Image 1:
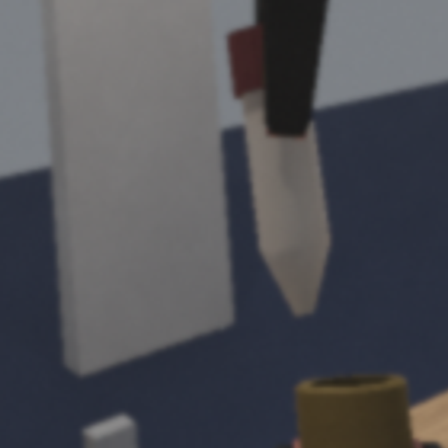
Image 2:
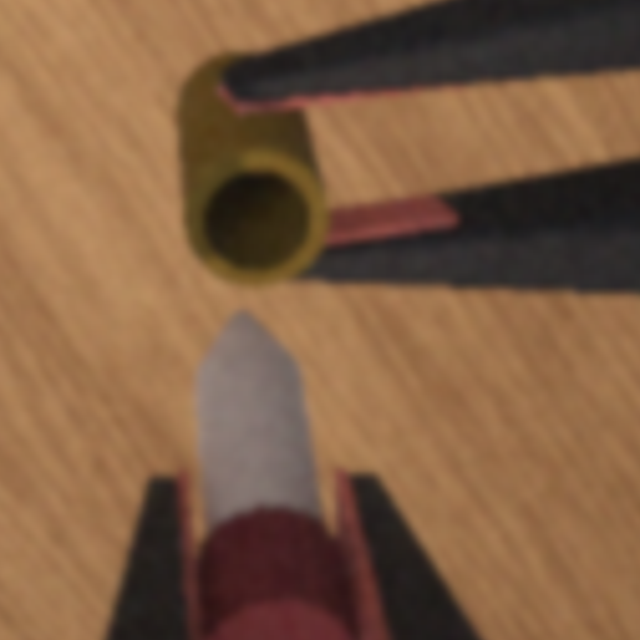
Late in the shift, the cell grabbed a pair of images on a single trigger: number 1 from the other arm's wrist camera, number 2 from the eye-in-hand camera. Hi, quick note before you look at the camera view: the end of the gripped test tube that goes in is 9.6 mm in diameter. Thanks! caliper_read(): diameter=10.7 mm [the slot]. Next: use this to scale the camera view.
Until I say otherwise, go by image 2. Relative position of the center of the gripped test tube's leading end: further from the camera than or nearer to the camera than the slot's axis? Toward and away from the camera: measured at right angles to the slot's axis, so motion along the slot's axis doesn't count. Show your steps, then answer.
Image 2: tip at [241, 321], slot at [256, 220]
Image 1: tip at [304, 313], slot at [350, 381]
Let g be the gap along the axis, d the offset away from image 2's camera, and s the offset to the right in image 2
s ≈ -2.8 mm
In image 2 it looks 8.3 mm out along the axis: 0.5 g + 0.87 d + 0.01 s = 8.3
In image 1 it looks 8.5 mm out along the axis: 0.99 g - 0.03 d - 0.11 s = 8.5
Solving: g = 8.4 mm, d = 4.7 mm
Answer: further

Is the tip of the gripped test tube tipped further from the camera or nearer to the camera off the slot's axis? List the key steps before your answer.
If it were straight, the gripped test tube would be seen about 33° from end-on
It's seen about 36° from end-on
Its tail end leans 36 - 33 = 3° further from the camera, so its tip points nearer to the camera
Answer: nearer
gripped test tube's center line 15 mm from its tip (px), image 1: [288, 197]
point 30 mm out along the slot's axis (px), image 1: [328, 143]
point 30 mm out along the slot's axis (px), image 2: [287, 421]
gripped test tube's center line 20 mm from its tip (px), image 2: [259, 480]
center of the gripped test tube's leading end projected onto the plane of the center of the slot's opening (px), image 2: [235, 270]
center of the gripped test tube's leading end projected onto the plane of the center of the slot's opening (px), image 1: [309, 383]

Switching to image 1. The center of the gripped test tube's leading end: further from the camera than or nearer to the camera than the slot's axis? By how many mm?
1.5 mm further

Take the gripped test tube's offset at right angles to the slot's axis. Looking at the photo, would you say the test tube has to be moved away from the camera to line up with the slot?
No
